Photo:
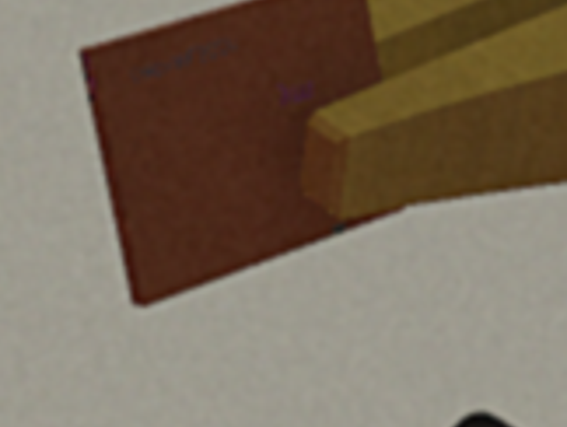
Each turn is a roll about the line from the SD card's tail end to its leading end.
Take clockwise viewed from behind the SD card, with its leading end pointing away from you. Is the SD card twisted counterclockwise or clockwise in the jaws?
clockwise

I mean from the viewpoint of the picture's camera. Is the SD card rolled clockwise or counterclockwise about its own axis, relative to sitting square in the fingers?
counterclockwise

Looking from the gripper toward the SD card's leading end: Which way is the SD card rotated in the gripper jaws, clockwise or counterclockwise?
clockwise
